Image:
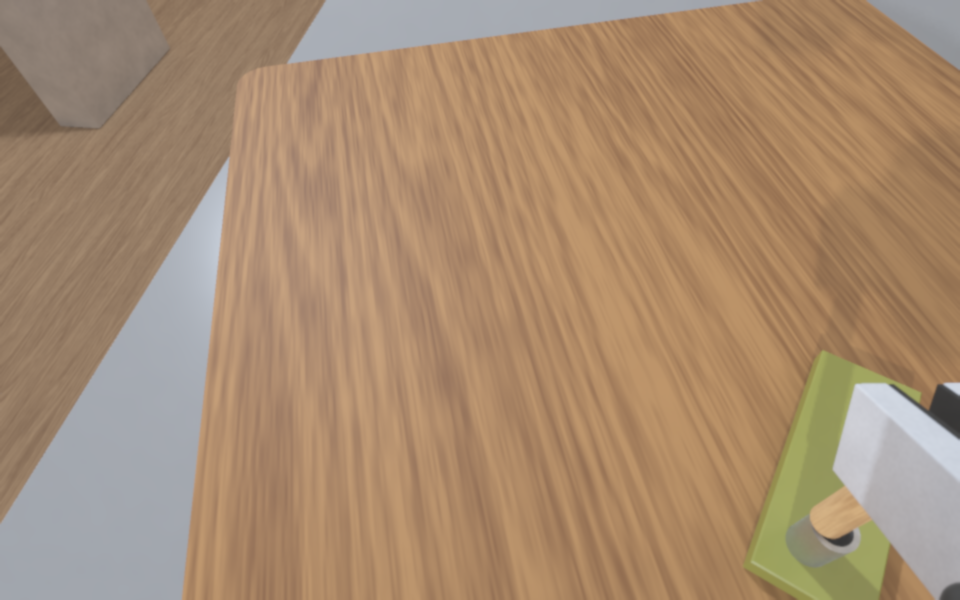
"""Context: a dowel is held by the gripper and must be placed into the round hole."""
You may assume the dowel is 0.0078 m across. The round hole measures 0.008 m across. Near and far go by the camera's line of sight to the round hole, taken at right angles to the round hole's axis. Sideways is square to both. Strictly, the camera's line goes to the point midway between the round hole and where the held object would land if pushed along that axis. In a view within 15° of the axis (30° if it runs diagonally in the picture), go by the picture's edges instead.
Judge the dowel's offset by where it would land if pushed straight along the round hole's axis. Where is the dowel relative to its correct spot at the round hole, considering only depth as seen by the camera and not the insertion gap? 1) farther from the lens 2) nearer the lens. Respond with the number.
2

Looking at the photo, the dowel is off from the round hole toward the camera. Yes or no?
Yes

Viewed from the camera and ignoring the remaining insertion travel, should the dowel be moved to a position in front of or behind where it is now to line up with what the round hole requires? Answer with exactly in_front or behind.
behind

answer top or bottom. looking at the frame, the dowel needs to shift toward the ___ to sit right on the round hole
bottom

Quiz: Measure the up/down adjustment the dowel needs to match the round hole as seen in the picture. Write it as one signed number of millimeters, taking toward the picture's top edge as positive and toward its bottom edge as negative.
-2.2 mm
